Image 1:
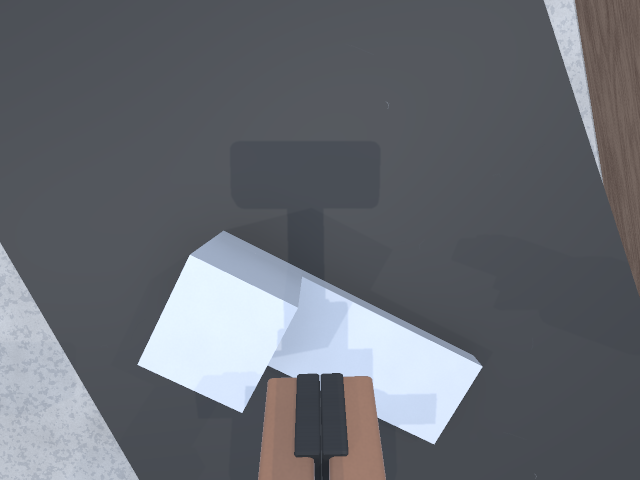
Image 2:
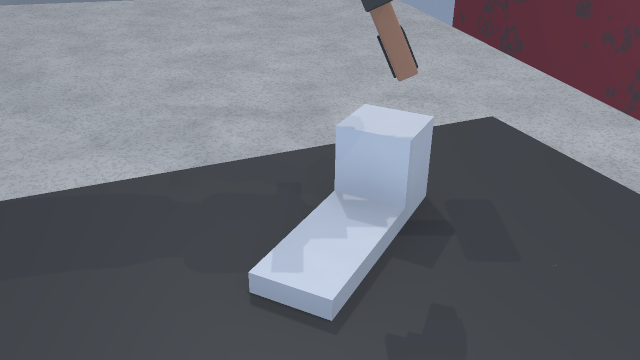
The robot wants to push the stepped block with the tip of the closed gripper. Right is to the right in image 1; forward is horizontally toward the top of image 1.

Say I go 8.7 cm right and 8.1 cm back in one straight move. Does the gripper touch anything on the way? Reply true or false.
false
